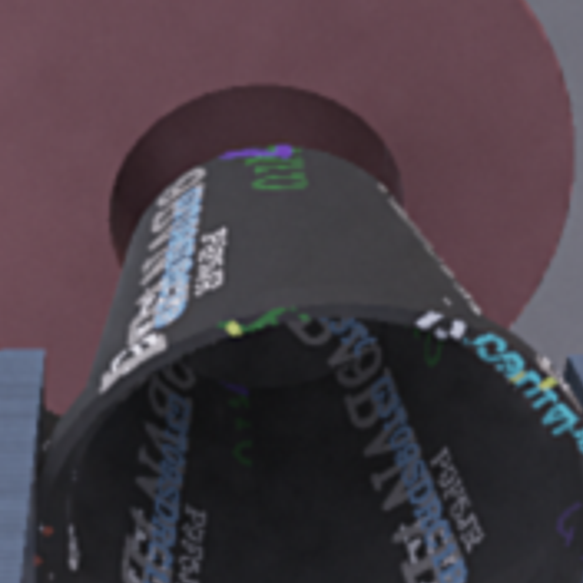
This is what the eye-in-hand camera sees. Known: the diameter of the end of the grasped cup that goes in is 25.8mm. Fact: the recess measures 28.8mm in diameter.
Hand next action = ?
It's lined up and straight, so guide it straight in.
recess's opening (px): [257, 218]
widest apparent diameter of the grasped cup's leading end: 289 px
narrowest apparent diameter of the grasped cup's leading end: 240 px
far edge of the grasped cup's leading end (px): [286, 387]
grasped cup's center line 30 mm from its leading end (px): [315, 521]
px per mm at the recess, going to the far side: 8.9
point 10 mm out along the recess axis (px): [265, 276]
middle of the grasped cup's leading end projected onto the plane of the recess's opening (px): [262, 212]
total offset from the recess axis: 0.8 mm
